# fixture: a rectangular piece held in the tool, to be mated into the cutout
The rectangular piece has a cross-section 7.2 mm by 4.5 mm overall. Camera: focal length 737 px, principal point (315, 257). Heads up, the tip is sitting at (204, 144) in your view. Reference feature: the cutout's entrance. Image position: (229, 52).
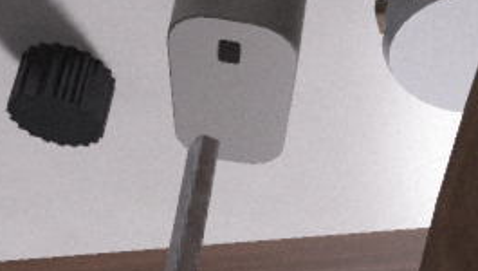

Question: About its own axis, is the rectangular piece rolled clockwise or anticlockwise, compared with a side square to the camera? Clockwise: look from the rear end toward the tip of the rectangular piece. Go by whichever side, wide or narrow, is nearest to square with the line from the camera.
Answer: Clockwise

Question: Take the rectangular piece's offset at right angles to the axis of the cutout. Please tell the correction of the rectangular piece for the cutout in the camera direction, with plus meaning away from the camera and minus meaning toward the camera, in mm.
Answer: +1.5 mm

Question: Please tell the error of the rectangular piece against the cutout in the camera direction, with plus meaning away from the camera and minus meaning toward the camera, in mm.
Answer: -1.5 mm

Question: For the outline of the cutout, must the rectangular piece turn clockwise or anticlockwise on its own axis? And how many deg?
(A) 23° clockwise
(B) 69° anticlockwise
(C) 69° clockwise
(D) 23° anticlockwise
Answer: D
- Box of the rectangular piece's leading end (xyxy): [187, 132, 221, 155]
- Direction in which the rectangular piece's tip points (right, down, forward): [0.10, -0.92, 0.39]
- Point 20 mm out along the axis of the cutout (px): (214, 132)
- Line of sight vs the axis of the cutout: 53°
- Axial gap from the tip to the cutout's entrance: 24.1 mm
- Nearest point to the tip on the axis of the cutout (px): (211, 149)
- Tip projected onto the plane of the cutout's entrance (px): (222, 45)
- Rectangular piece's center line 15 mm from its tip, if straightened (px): (191, 211)
